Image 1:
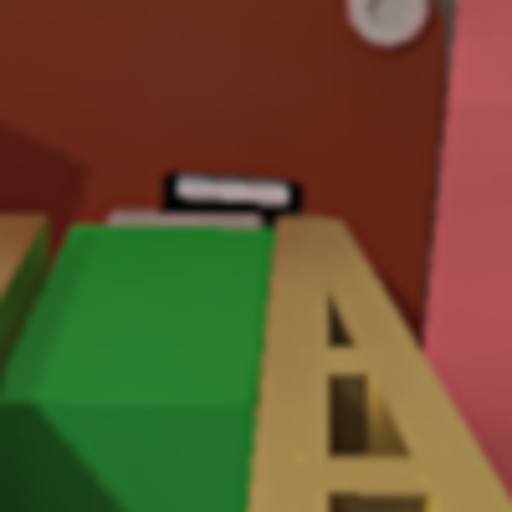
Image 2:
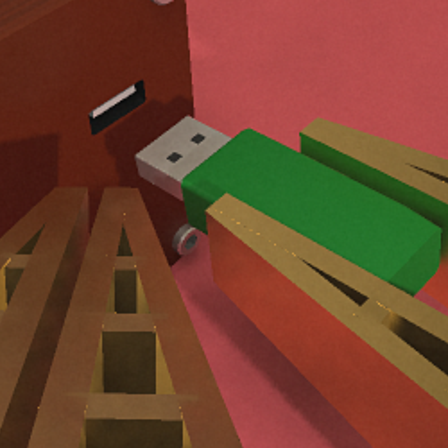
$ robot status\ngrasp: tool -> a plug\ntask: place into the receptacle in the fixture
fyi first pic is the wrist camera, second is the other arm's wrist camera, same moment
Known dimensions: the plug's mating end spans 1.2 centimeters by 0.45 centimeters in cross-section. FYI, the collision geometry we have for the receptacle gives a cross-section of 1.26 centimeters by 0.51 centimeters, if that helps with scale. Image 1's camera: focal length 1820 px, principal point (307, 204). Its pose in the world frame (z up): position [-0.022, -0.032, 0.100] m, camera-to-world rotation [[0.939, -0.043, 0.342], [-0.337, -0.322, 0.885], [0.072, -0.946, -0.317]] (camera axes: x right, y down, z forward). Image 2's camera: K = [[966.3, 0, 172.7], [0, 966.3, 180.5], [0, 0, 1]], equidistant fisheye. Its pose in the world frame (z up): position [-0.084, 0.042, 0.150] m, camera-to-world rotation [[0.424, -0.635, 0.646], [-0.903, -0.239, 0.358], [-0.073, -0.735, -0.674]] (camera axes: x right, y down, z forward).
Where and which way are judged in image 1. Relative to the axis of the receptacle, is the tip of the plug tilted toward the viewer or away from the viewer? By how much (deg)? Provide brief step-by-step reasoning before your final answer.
If it were straight, the plug would be seen about 20° from end-on
It's seen about 17° from end-on
Its back end leans 20 - 17 = 3° toward the viewer, so its tip points away from the viewer
So: Away, 3 degrees
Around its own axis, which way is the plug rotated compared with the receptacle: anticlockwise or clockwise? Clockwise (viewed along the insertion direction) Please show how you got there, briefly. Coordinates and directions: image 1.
Across its tip, its midline runs from (111, 239) to (260, 241)
Matched to the receptacle, that would run from (111, 234) to (260, 245)
So it's rolled about 4° anticlockwise
So: Anticlockwise
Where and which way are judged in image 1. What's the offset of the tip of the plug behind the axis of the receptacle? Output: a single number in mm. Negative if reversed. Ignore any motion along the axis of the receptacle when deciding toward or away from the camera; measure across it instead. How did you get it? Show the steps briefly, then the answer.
Image 1: tip at (185, 240), receptacle at (232, 204)
Image 2: tip at (163, 145), receptacle at (117, 107)
Let g be the gap along the axis, d the offset away from image 1's camera, and s the offset to the right in image 1
s ≈ -3.3 mm
In image 1 it looks 3.4 mm out along the axis: 0.32 g + 0.95 d + 0.03 s = 3.4
In image 2 it looks 9.3 mm out along the axis: 0.78 g + 0.45 d + 0.44 s = 9.3
Solving: g = 14.5 mm, d = -1.2 mm
So: -1.2
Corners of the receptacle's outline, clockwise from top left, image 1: (161, 171), (305, 181), (301, 236), (159, 226)
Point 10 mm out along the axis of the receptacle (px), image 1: (226, 242)
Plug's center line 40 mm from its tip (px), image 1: (139, 427)
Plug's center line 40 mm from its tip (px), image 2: (365, 255)
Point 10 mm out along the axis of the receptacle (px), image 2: (158, 131)
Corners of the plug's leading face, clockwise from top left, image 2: (133, 155), (187, 114), (191, 135), (138, 176)
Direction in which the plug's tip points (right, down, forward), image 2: [-0.69, -0.40, 0.60]
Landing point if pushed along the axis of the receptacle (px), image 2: (103, 108)
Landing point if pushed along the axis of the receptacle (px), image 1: (197, 184)
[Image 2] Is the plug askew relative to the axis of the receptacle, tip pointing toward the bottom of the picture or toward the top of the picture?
Down
